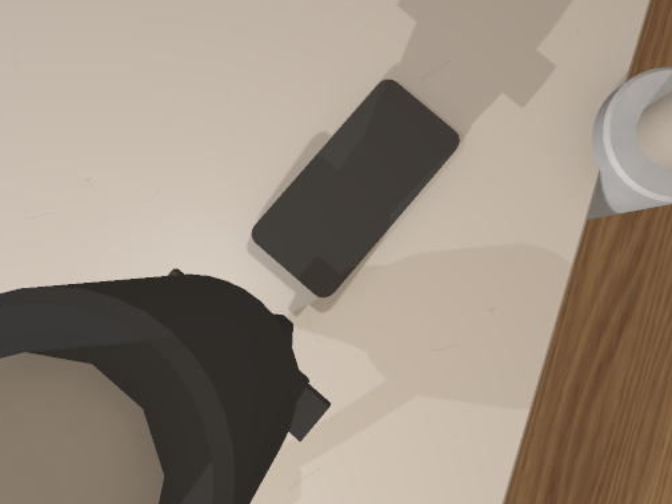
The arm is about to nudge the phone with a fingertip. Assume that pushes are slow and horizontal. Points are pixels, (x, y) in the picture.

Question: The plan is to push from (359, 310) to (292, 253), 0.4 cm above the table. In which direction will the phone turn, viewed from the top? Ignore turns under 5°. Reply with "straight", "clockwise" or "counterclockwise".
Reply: clockwise
